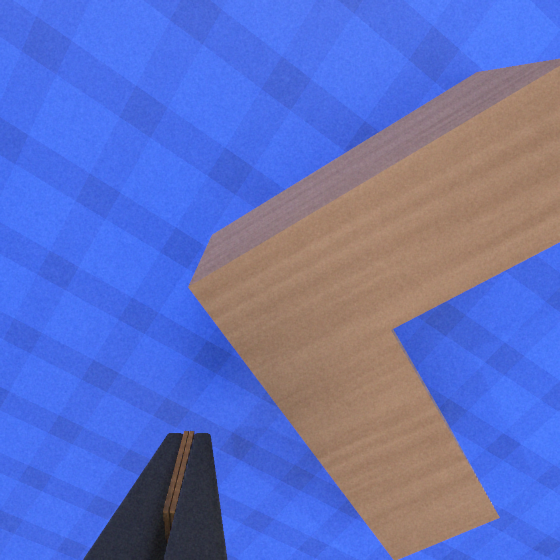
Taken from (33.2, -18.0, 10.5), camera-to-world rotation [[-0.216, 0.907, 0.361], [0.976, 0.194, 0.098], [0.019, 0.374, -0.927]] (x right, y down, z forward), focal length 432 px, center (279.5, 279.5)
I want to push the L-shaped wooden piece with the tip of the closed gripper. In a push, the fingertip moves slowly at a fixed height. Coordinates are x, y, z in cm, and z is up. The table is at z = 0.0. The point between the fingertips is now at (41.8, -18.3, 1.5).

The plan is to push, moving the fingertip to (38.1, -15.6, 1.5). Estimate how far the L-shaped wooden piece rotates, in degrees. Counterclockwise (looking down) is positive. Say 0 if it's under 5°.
0
